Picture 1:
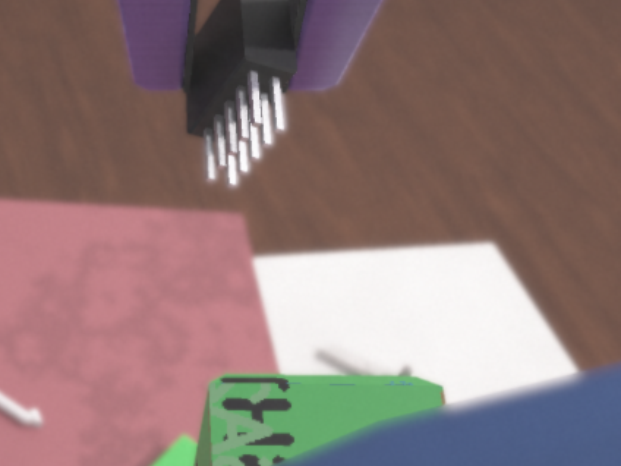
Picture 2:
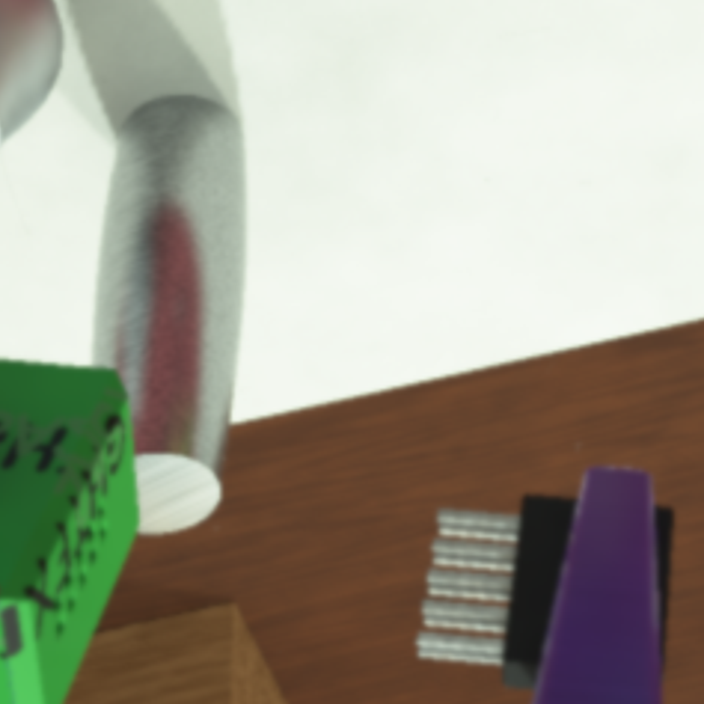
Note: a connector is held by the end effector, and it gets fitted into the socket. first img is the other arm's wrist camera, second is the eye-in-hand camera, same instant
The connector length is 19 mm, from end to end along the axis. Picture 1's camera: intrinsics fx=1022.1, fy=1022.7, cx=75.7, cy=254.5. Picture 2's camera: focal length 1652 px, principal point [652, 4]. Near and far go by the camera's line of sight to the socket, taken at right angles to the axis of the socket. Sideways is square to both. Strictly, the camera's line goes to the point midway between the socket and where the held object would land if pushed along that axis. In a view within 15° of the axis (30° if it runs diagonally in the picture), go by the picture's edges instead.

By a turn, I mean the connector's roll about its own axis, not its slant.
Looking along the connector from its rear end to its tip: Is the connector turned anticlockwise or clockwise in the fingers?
Anticlockwise
